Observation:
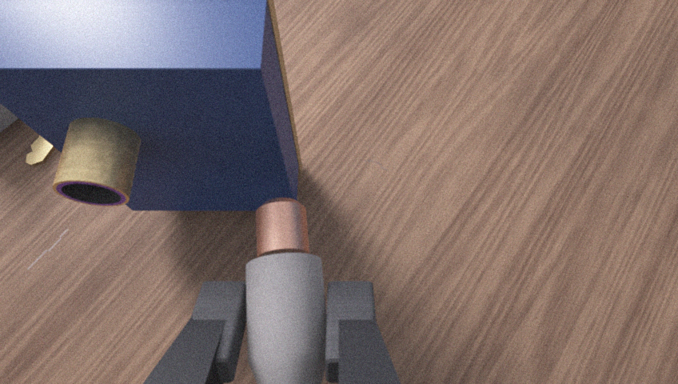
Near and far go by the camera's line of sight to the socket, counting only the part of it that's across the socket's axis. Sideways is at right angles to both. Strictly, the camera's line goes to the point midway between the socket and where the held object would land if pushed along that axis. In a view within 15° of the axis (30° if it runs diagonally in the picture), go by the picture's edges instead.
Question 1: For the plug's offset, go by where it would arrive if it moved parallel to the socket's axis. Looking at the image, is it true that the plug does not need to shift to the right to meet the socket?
Yes

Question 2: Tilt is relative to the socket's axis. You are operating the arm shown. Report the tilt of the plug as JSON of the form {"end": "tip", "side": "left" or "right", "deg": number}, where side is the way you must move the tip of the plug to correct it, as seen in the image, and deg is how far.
{"end": "tip", "side": "right", "deg": 5}

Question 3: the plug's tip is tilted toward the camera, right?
no
